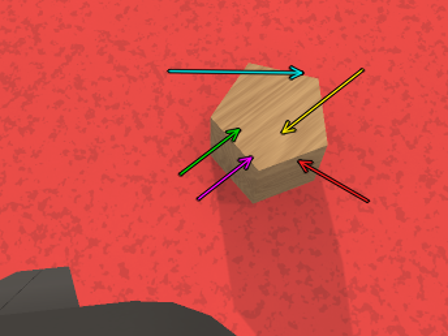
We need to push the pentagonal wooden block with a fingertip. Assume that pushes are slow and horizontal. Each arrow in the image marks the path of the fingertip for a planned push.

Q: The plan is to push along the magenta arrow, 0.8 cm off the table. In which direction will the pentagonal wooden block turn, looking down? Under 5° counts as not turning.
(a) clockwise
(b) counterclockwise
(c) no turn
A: c
